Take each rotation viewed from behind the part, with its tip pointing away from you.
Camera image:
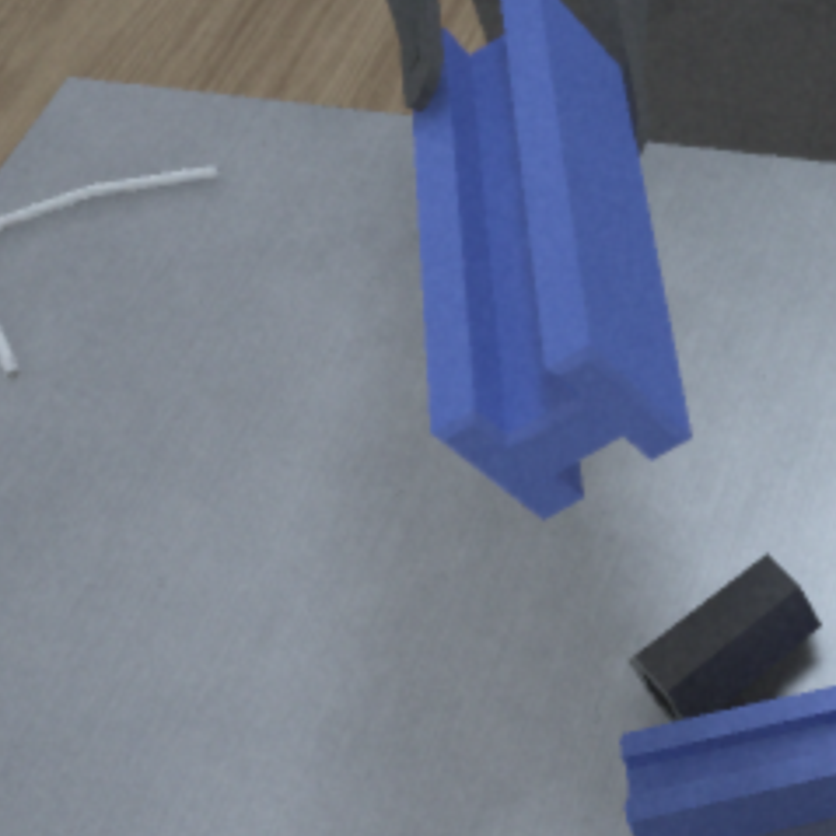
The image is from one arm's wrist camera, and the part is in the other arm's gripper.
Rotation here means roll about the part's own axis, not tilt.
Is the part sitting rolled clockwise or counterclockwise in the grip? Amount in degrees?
Counterclockwise, 31°
